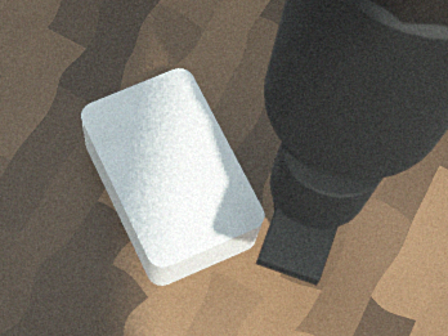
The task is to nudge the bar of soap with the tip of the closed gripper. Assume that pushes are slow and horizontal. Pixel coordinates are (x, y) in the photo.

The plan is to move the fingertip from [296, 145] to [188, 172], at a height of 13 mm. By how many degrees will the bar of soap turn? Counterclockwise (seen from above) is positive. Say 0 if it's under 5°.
0
